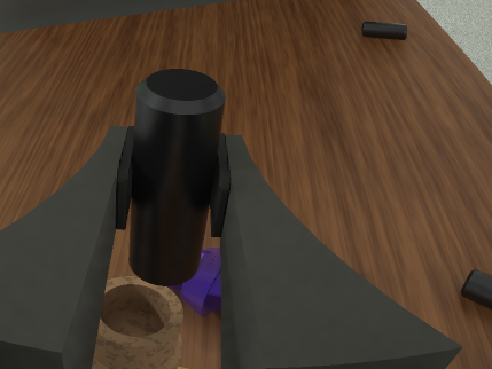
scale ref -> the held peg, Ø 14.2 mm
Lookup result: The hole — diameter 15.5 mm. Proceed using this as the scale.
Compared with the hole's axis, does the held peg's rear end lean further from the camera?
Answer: no
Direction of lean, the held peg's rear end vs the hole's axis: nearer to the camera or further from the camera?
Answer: nearer
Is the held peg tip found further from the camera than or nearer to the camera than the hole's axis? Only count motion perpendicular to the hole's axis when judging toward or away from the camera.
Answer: further
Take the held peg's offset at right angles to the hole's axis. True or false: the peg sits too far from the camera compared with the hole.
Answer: True
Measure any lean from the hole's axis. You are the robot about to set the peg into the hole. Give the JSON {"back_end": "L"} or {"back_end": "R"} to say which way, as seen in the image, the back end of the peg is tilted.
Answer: {"back_end": "L"}
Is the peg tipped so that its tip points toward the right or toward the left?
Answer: Its tip points toward the right.
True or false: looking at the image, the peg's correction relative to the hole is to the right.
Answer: False
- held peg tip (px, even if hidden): [163, 264]
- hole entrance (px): [134, 309]
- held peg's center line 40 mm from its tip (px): [181, 91]
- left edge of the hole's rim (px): [98, 303]
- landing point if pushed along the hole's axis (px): [156, 303]
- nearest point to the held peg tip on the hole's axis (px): [139, 270]
